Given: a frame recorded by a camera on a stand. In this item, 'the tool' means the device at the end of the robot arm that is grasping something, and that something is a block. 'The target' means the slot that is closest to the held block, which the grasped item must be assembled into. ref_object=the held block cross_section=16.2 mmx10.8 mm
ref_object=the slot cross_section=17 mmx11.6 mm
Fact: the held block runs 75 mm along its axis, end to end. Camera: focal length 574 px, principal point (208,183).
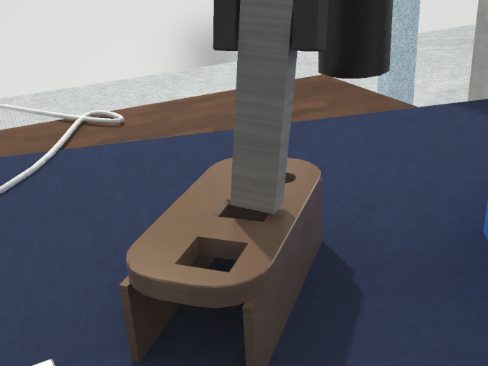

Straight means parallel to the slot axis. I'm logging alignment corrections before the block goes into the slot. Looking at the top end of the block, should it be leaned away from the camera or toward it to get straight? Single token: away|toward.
away

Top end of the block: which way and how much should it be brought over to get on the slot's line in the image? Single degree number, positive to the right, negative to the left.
-6.0°

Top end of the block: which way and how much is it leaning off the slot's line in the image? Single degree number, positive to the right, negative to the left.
6.0°

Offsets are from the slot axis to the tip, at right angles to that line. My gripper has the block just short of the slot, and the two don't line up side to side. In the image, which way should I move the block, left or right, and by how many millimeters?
Left, 4.5 mm

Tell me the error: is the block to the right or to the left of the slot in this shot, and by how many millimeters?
To the right, 4.5 millimeters
